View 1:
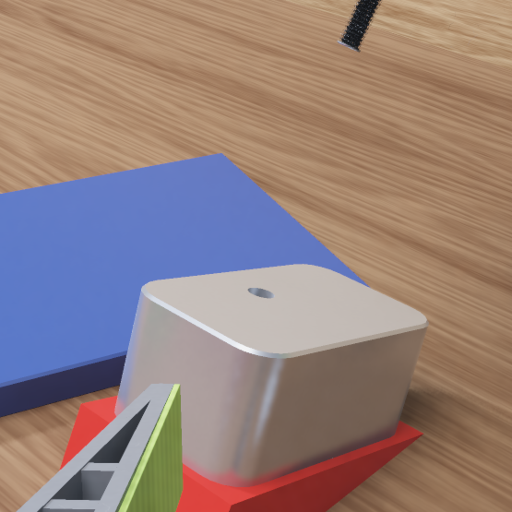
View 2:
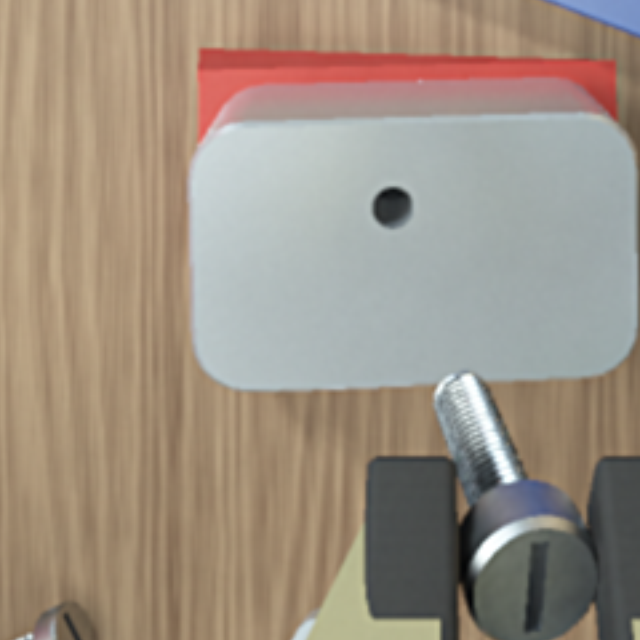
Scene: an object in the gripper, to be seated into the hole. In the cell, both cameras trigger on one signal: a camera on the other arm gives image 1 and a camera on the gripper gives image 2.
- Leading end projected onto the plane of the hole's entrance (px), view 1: [283, 293]

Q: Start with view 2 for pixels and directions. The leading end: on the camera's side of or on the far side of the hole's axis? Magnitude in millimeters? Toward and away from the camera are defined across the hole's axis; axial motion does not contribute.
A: 2.2 mm to the far side

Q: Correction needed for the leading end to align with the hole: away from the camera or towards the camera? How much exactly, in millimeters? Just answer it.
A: 2.2 mm towards
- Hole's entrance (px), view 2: [392, 207]
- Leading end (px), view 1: [348, 47]
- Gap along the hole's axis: 49.6 mm
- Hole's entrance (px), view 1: [261, 292]
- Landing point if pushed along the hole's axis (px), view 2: [432, 220]
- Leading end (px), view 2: [461, 397]
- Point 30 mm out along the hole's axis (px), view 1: [299, 145]

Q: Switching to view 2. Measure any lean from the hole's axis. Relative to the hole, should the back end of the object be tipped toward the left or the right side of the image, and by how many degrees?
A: Toward the left side, 8 degrees

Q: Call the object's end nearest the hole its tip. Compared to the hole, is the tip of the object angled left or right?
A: Left.
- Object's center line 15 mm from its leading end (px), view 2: [506, 512]

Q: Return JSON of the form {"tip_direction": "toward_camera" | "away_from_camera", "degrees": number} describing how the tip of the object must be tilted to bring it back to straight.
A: {"tip_direction": "away_from_camera", "degrees": 7}
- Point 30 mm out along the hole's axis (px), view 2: [397, 294]
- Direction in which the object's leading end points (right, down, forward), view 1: [-0.41, 0.89, 0.23]
